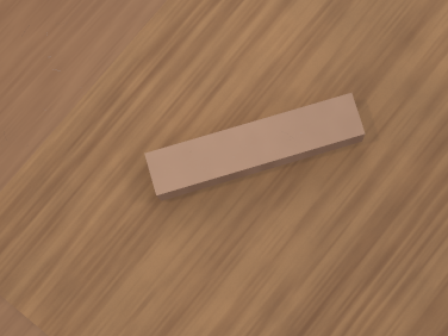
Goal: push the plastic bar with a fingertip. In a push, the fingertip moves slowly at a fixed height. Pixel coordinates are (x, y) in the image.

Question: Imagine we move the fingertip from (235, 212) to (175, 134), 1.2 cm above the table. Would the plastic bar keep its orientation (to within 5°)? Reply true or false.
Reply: false
